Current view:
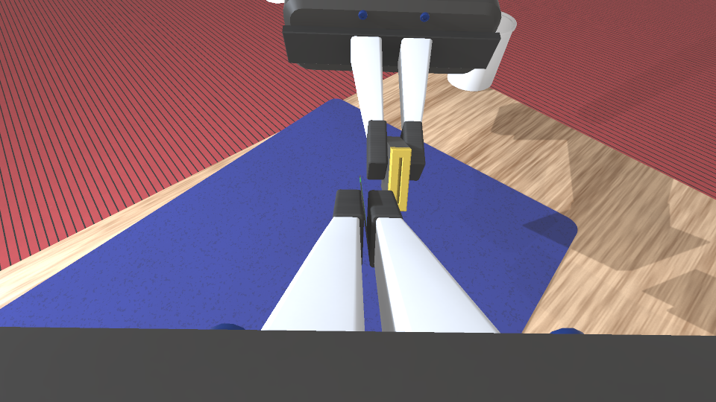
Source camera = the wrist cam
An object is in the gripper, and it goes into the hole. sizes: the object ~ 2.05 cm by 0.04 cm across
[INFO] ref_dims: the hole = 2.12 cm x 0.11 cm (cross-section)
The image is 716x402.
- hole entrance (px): (399, 181)
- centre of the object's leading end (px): (362, 199)
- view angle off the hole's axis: 18°
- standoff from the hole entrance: 14.2 mm
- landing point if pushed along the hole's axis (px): (362, 189)

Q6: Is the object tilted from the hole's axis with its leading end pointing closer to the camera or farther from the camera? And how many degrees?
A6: farther, 1°

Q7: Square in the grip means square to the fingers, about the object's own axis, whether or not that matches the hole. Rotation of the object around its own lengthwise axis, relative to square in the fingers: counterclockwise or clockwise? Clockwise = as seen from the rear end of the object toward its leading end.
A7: counterclockwise

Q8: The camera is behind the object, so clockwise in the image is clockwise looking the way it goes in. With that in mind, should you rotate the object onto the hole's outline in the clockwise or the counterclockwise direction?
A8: Rotate it in the clockwise direction.

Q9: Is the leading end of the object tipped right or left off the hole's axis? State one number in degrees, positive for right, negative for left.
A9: 0
